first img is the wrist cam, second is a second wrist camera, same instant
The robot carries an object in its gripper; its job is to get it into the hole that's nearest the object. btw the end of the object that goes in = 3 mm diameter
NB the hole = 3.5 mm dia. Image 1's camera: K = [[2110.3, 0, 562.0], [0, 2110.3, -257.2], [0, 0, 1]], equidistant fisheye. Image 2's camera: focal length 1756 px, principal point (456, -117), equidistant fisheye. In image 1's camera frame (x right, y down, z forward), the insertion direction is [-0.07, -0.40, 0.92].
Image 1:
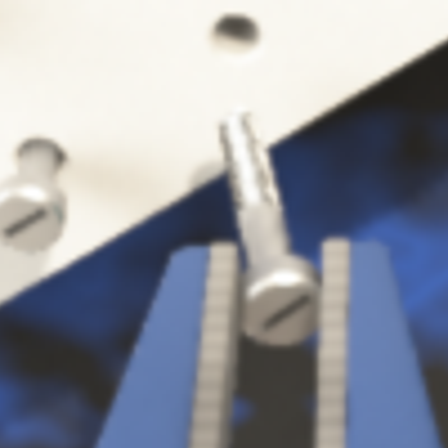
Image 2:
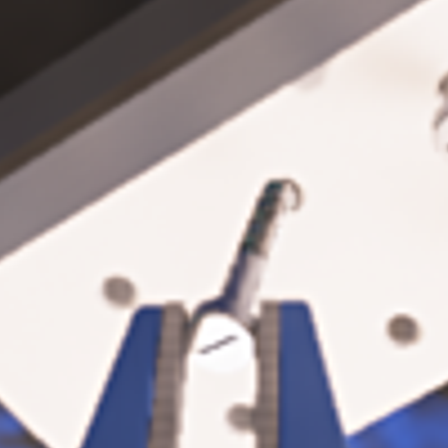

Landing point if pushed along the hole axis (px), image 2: (279, 157)
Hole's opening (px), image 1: (237, 38)
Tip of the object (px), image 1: (238, 126)
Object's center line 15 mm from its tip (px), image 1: (269, 252)
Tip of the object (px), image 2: (278, 191)

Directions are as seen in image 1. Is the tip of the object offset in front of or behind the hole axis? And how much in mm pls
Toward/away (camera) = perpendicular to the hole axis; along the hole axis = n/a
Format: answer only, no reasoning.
3.9 mm behind

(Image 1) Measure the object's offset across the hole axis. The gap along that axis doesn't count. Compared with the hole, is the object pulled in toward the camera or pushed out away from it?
Pushed out
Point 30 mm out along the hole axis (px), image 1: (207, 298)
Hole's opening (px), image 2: (282, 195)
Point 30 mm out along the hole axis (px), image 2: (277, 417)
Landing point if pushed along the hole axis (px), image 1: (242, 85)
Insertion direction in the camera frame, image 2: [-0.07, -0.40, 0.92]

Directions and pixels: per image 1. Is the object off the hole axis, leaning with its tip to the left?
Yes

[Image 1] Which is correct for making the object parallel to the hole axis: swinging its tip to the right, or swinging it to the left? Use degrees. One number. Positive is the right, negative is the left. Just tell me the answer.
+11.0
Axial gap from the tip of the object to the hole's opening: 5.4 mm
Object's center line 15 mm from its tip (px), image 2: (237, 294)
